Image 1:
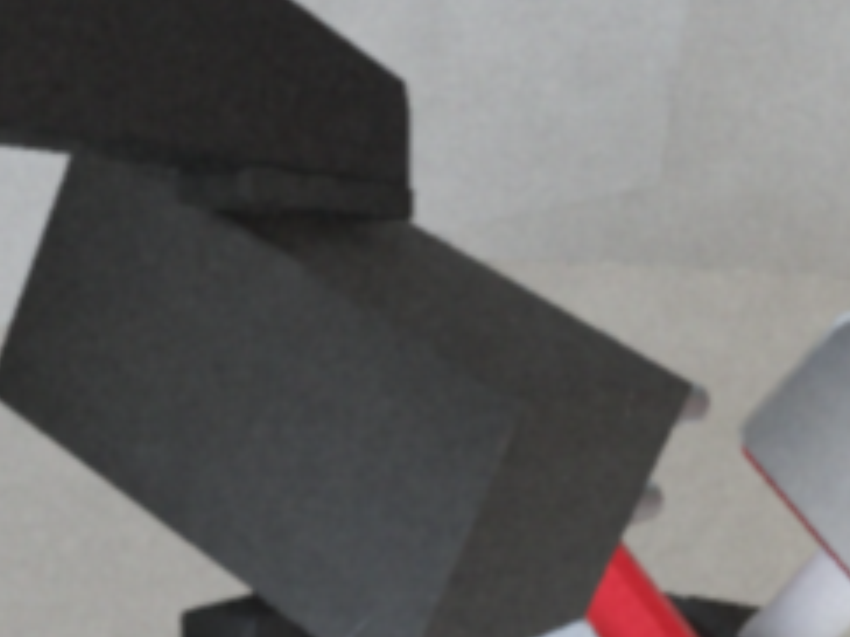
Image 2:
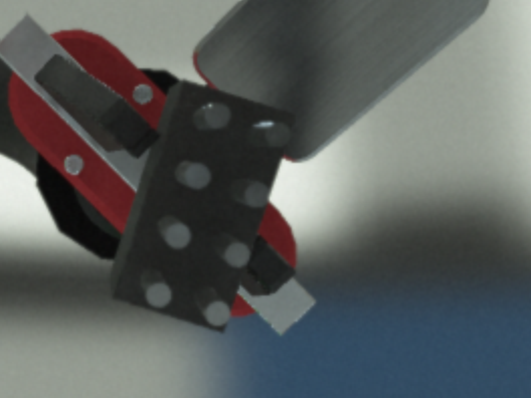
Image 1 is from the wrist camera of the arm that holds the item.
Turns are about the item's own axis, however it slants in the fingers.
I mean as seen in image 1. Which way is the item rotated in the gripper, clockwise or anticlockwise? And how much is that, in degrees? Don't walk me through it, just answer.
27° clockwise

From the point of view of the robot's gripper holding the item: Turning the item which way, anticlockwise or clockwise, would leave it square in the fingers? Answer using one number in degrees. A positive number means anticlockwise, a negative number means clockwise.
+27

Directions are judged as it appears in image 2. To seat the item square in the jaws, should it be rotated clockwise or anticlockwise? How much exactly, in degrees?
27° clockwise

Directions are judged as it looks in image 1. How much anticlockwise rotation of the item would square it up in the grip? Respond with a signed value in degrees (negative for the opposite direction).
+27

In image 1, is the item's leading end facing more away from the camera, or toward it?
away
